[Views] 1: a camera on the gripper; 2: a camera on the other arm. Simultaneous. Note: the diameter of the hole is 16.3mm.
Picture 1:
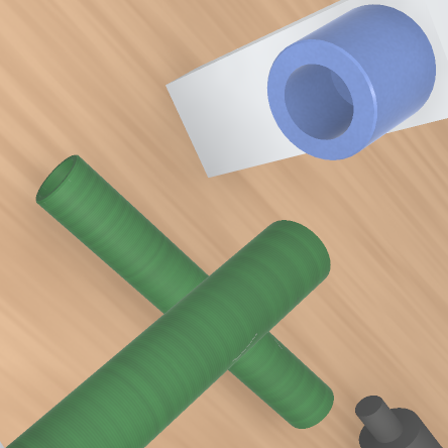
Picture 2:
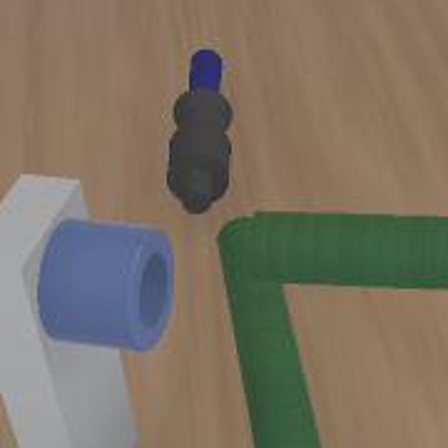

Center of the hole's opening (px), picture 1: [317, 102]
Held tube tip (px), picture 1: [296, 252]
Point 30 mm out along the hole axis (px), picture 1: [215, 167]
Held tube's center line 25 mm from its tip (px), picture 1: [221, 318]
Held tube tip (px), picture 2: [256, 246]
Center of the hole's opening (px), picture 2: [153, 290]
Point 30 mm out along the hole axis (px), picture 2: [295, 307]
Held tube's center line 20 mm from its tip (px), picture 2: [344, 249]
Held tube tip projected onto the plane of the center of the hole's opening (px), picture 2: [197, 240]
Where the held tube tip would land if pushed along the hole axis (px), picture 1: [337, 222]

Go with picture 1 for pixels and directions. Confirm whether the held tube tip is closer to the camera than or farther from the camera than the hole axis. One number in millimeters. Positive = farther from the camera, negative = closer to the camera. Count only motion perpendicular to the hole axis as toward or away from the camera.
+15

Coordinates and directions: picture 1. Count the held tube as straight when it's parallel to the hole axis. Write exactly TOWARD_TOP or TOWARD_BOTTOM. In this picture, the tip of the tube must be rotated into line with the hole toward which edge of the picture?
TOWARD_BOTTOM

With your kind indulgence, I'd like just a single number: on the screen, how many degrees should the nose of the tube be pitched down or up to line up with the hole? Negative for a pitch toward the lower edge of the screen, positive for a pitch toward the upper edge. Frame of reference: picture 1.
-4°

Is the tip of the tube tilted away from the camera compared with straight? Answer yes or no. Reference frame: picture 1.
yes

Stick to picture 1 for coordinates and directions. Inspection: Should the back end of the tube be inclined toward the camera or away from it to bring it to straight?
The back end should be inclined 2° away from the camera.

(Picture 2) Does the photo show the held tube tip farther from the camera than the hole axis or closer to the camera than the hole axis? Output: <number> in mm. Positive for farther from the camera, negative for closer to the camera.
+25

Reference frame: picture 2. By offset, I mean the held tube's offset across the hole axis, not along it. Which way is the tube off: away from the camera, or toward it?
away

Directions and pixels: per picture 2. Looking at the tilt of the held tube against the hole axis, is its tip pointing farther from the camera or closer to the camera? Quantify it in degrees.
1° closer

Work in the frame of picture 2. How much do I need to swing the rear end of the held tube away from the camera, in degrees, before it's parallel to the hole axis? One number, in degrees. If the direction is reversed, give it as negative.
-1
